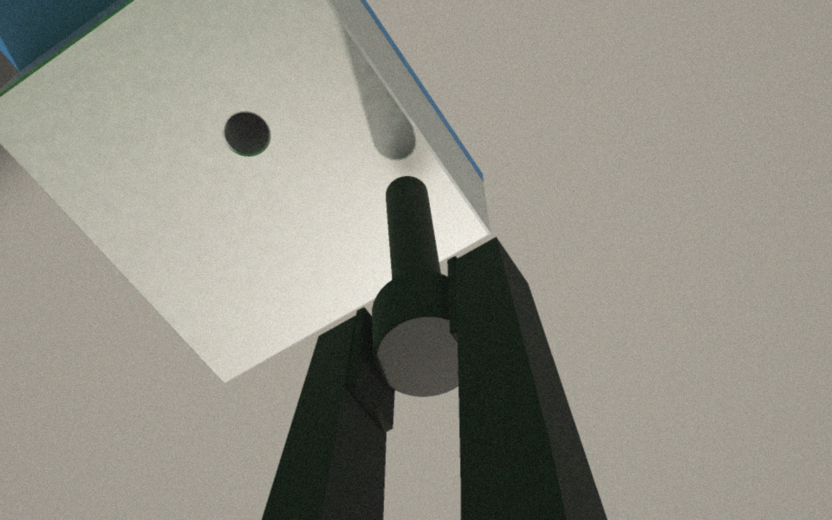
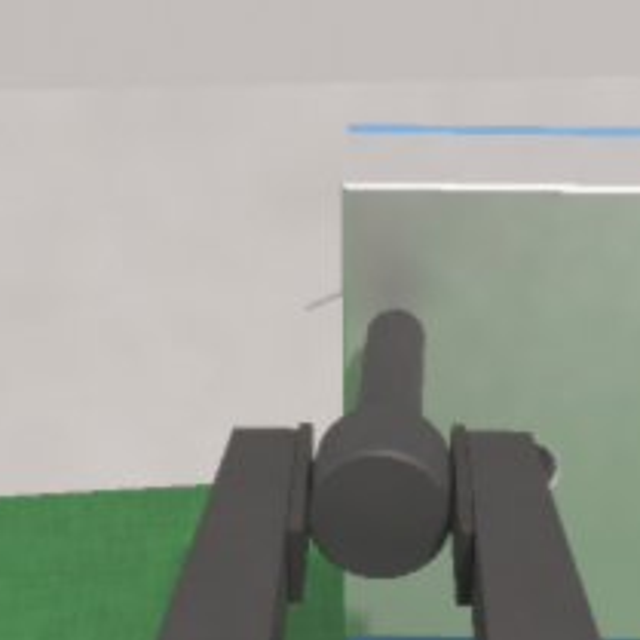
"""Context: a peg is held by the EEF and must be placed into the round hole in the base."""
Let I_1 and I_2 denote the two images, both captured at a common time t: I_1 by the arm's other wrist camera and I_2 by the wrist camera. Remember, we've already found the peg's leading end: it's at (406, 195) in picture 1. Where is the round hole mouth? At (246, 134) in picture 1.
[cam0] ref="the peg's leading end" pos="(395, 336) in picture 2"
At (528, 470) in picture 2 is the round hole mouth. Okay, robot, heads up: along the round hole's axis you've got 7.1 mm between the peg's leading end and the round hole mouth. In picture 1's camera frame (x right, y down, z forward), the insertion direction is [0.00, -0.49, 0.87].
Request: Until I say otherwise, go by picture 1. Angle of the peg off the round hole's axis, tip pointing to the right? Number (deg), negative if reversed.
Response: -4
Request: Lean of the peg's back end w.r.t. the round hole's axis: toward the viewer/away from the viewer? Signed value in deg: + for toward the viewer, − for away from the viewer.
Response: -1
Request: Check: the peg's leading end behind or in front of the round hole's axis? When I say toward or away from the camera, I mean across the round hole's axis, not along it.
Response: Behind
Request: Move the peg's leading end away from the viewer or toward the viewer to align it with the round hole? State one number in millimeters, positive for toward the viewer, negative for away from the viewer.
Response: 2.8
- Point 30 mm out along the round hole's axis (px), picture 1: (219, 200)
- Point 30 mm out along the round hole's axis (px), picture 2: (548, 580)
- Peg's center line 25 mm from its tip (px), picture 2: (388, 408)
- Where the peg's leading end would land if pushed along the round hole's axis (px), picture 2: (395, 317)
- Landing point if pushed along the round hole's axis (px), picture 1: (407, 180)
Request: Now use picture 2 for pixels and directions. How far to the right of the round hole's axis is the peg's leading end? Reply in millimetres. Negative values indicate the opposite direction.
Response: -17.6
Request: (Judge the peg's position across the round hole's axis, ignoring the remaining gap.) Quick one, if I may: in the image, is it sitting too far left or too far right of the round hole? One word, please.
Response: left
